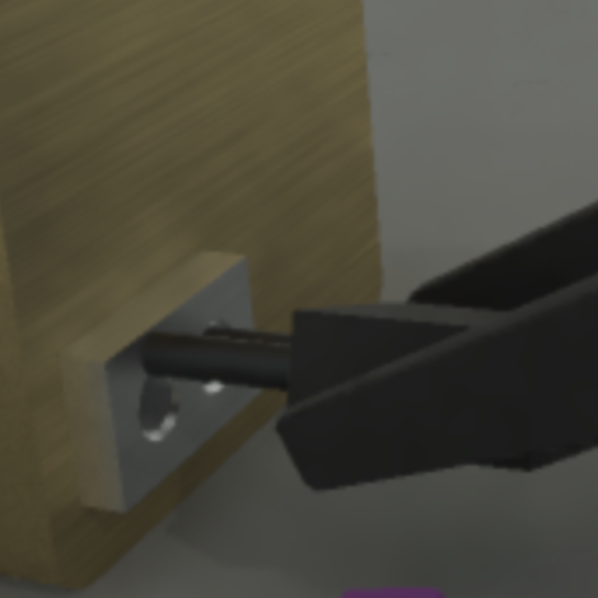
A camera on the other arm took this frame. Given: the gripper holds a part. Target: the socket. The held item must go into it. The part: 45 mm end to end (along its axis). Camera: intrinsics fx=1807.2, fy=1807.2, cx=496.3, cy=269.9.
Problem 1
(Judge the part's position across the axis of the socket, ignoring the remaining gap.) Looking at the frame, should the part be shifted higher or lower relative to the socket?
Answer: Lower

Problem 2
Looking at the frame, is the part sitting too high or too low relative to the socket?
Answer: Too high

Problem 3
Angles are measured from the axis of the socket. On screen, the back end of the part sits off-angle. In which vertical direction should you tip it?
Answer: Down

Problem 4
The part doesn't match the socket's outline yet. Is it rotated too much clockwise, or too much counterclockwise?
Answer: It's rotated too much clockwise.

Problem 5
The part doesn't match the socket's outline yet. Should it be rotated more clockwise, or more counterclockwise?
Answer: It should be rotated more counterclockwise.

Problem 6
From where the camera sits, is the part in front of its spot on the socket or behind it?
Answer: in front

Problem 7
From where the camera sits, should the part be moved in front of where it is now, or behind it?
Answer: behind

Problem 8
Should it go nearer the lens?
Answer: No

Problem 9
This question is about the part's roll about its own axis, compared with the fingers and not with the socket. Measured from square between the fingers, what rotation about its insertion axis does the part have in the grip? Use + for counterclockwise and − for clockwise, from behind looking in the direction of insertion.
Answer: -21°

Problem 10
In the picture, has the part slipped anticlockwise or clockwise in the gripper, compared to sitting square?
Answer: clockwise
